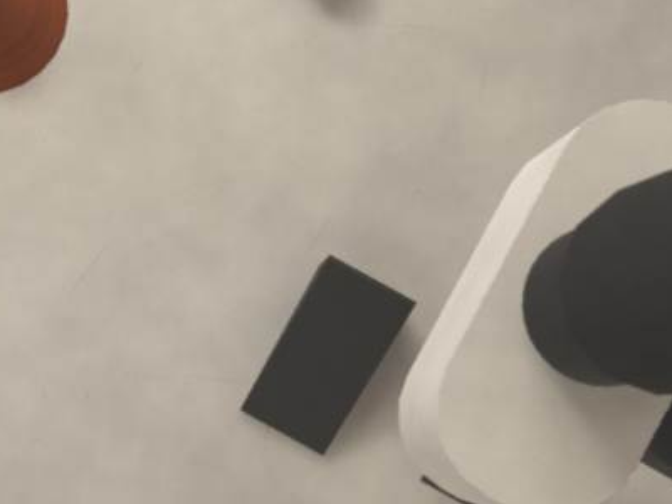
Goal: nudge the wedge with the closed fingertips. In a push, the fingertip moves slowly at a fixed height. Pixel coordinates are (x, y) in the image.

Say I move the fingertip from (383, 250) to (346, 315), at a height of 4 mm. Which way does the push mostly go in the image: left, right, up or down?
down

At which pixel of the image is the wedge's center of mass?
(335, 337)

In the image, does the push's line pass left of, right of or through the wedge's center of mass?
Through it

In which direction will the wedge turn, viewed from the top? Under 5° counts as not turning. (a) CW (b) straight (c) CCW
b
